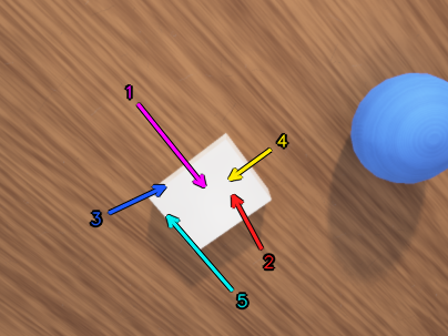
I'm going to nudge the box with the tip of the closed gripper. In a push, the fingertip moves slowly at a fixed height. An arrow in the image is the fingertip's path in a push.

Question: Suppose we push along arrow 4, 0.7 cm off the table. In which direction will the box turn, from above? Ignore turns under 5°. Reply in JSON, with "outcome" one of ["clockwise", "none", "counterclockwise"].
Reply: {"outcome": "none"}

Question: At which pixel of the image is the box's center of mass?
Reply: (210, 193)
